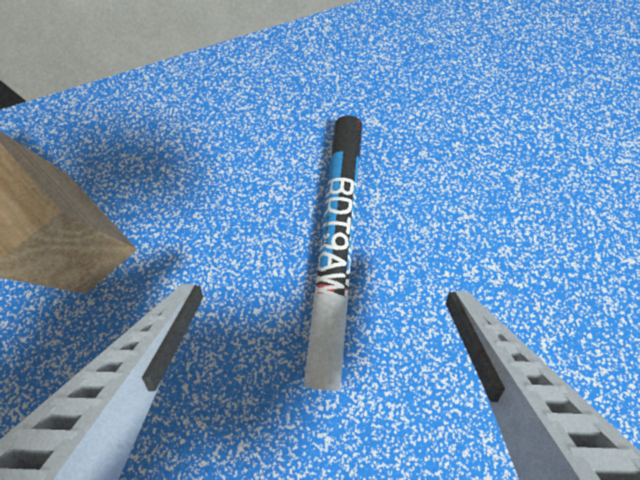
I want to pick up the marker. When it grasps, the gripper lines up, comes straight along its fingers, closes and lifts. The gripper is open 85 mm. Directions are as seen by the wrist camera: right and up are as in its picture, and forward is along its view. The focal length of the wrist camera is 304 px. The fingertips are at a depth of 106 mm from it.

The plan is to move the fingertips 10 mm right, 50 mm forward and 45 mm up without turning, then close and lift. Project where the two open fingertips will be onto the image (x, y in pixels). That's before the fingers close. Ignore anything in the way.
[259, 187] and [425, 190]

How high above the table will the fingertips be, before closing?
16 mm

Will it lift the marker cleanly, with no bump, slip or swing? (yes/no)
no

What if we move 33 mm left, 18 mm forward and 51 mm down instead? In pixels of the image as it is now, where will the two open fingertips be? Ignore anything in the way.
[137, 408] and [345, 415]
